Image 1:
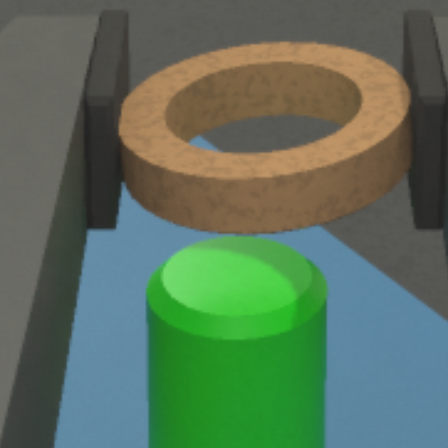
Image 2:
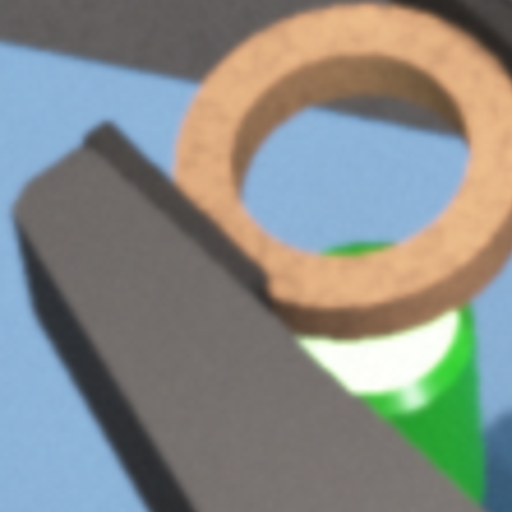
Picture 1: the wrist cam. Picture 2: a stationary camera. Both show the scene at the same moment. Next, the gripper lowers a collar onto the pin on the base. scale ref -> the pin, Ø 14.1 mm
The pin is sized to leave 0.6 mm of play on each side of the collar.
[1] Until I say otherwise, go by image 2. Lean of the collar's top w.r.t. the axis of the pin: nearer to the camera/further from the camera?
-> nearer
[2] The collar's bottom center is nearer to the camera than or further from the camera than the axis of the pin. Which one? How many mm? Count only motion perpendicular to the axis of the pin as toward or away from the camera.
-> further, 3.8 mm
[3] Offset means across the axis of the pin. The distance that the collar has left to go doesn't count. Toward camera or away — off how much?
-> 3.8 mm away from the camera.
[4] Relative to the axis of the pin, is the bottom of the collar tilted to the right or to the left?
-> right
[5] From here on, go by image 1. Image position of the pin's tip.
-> [237, 274]
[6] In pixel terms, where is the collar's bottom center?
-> [268, 160]
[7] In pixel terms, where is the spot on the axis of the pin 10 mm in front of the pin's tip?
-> [237, 159]
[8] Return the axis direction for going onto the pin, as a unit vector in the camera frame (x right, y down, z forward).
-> [-0.01, 0.96, 0.29]
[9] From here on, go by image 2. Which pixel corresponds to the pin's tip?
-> [367, 317]
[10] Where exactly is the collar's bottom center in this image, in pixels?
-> [359, 194]
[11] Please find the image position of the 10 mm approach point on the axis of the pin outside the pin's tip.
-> [358, 226]
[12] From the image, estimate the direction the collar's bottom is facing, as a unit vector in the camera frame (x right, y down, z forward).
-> [0.10, 0.48, 0.87]
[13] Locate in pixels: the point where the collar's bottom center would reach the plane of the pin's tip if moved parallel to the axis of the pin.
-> [367, 270]
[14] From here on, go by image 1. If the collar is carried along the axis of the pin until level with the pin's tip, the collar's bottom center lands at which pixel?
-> [268, 254]
